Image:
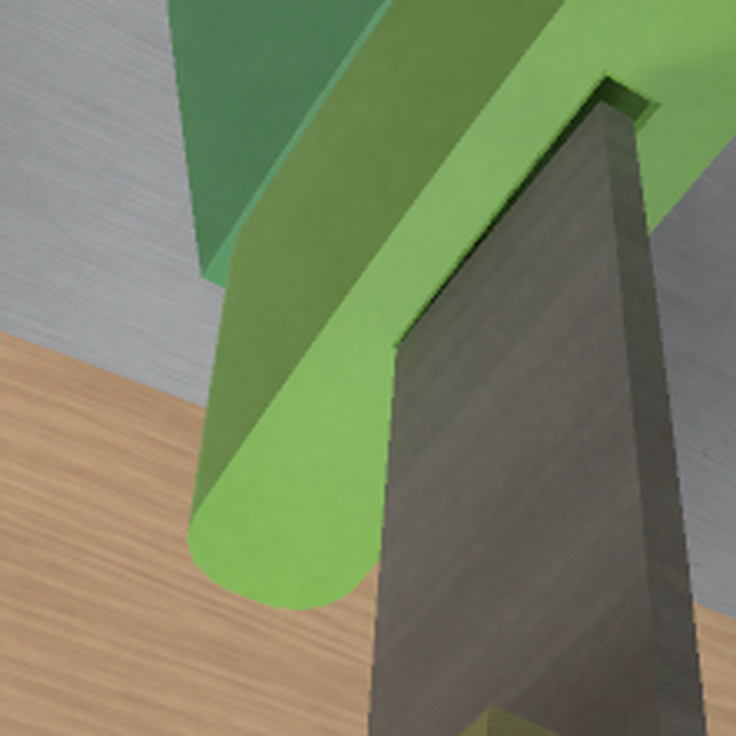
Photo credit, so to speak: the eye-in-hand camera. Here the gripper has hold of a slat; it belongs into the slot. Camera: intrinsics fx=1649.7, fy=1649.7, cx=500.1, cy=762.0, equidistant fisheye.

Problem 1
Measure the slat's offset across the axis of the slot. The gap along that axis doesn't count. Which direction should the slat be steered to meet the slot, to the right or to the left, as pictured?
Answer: It should be steered to the right.

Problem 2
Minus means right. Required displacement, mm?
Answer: -1 mm

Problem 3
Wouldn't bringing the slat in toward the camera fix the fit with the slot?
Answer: No

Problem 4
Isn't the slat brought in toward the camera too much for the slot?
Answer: Yes

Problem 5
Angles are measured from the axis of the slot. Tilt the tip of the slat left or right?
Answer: Left

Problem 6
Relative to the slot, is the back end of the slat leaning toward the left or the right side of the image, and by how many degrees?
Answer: Toward the left side, 2 degrees
